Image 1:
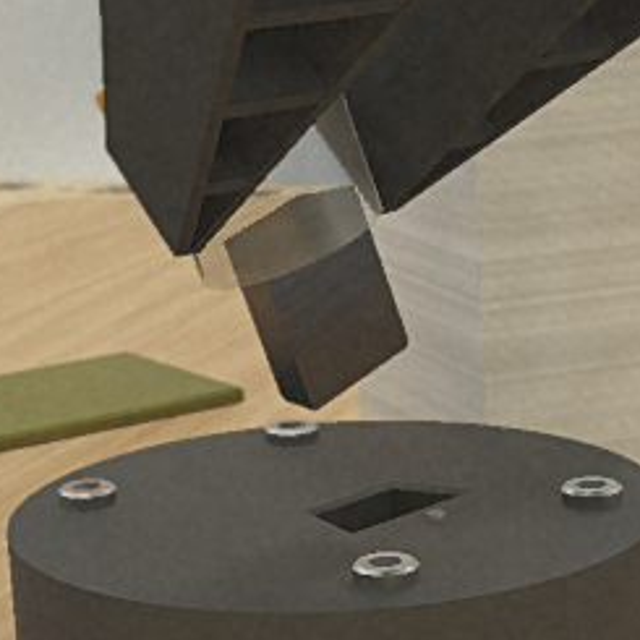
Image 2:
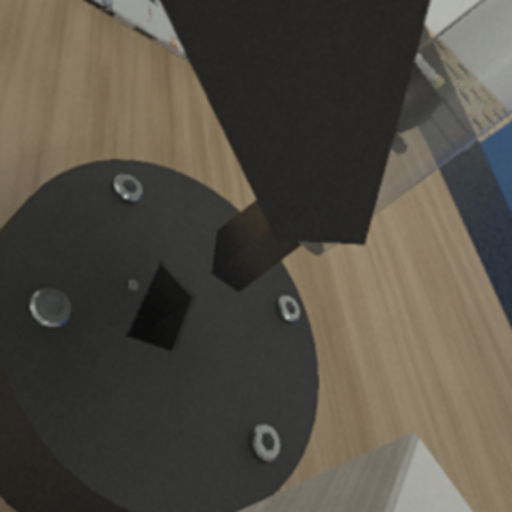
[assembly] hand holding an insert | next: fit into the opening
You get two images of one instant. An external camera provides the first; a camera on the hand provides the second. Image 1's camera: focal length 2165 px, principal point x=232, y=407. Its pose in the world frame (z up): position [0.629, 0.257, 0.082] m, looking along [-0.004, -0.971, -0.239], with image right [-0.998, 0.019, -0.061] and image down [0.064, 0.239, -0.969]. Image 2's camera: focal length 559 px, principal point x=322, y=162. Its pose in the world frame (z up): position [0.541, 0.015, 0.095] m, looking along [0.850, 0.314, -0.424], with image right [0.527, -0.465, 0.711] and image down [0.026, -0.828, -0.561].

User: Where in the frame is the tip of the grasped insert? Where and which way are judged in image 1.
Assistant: x=341, y=378
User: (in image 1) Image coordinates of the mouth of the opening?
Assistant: x=381, y=503
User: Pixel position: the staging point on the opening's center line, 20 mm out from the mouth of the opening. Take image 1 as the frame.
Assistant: x=372, y=318
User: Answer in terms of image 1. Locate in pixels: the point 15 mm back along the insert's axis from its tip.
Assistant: x=293, y=246
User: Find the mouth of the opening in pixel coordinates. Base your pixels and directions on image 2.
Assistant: x=166, y=308
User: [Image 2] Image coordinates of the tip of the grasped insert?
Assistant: x=226, y=263
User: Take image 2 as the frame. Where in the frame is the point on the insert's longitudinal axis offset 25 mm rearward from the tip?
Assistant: x=337, y=177
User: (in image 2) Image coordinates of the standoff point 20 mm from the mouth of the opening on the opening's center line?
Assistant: x=237, y=254
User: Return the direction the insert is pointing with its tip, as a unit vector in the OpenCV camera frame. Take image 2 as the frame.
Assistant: [-0.78, 0.61, 0.13]
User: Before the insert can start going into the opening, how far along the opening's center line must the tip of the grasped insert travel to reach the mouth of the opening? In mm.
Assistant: 14.1 mm
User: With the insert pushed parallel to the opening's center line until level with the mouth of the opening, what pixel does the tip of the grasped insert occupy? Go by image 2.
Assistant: x=178, y=299
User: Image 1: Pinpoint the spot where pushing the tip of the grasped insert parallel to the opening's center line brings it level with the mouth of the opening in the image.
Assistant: x=347, y=508
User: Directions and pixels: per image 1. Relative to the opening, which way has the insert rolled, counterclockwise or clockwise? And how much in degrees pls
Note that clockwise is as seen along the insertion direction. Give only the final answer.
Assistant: Clockwise, 1 deg
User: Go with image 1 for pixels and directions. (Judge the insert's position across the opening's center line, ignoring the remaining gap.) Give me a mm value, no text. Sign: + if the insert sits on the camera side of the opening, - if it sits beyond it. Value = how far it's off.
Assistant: 1.3
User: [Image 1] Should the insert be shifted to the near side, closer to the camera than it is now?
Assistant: No
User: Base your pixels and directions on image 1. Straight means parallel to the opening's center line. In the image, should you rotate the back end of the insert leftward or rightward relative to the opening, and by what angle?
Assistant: Rightward, 16°
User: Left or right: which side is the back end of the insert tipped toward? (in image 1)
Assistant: Left
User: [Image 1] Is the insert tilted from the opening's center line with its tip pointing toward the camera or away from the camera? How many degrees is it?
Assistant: Away, 7 deg
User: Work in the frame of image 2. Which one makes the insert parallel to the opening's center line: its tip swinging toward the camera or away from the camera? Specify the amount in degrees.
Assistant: Away, 17 deg
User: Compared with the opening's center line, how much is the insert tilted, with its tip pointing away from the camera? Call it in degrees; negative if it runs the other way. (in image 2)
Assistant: -17
